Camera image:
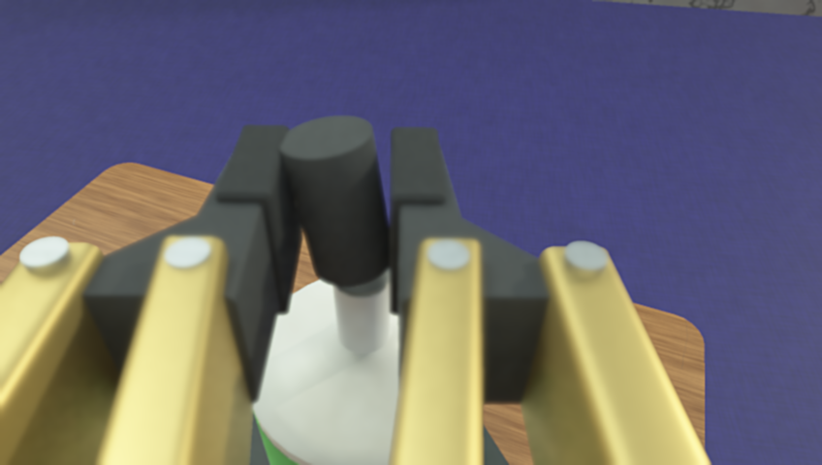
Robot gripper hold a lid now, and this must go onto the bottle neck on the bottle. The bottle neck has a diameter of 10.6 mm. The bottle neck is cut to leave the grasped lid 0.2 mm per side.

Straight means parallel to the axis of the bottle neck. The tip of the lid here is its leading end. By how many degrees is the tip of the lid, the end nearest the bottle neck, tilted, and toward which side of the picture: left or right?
8° to the right
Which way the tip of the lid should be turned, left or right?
It should be turned to the left.
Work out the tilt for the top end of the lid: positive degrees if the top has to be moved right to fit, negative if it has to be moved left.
+8°
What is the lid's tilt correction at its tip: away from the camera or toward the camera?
The tip needs 10° away from the camera.
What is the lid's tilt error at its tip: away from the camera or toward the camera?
The tip is off by 10° toward the camera.
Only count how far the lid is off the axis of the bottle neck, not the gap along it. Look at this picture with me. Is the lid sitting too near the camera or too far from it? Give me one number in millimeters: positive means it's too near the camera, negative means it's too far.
+1.7 mm
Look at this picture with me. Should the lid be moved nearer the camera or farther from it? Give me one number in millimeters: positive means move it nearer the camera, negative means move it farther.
-1.7 mm
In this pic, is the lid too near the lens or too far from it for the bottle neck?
Too near
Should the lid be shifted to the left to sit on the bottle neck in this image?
No
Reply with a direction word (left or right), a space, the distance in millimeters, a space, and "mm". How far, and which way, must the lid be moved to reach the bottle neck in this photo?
right 1.2 mm
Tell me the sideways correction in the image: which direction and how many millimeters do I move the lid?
Right, 1.2 mm
